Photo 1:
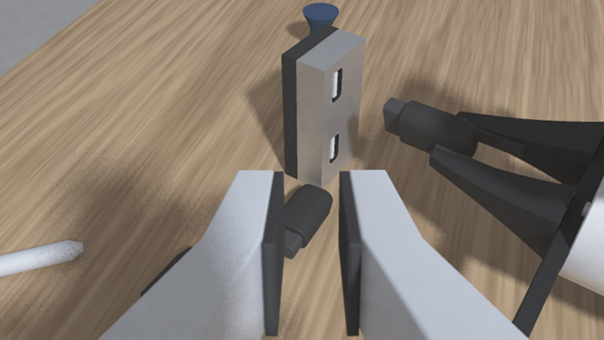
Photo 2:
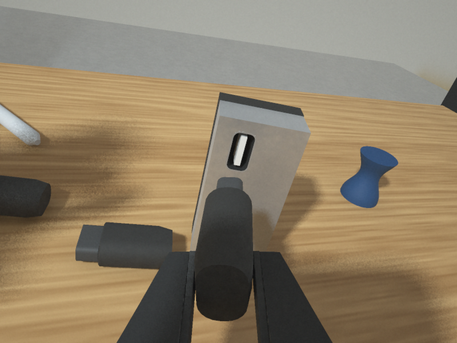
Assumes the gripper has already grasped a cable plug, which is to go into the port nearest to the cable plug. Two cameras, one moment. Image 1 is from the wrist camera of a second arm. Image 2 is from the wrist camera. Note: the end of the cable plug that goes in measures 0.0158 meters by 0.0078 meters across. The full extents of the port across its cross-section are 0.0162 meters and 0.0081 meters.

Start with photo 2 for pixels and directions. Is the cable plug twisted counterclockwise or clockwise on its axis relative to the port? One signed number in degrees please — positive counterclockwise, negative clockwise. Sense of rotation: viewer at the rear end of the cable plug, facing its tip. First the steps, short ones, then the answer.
Across its tip, its midline runs from (217, 198) to (242, 199)
Matched to the port, that would run from (217, 196) to (242, 201)
So it's rolled about 12° counterclockwise
Answer: 12
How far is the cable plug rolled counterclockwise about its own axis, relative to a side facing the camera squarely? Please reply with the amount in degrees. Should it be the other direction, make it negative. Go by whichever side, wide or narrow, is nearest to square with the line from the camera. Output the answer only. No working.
3
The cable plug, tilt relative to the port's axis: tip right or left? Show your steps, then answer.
Tip at (229, 199)
30 mm back along its center line: (224, 267)
If it were straight, that would be at (231, 276)
The difference has a component of 6.7 px left
At about 4.22 px/mm, that's 6.7 / 4.22 = 1.6 mm
Its rear end leans asin(1.6 / 30) = 3° that way, so its tip points right
Answer: Right
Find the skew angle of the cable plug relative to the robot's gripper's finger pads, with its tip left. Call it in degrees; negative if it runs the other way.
-3
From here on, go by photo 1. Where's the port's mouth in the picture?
(337, 85)
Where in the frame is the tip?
(388, 114)
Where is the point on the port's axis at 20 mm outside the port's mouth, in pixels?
(375, 100)
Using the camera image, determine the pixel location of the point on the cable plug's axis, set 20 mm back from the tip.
(430, 130)
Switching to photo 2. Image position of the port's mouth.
(240, 152)
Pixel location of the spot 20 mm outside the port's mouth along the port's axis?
(242, 182)
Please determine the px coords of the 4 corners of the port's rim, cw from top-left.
(234, 131), (256, 135), (245, 171), (225, 168)
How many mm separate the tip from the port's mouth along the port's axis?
28.8 mm
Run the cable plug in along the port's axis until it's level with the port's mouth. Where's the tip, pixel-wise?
(228, 152)
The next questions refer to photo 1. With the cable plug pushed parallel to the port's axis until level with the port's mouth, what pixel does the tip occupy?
(331, 91)
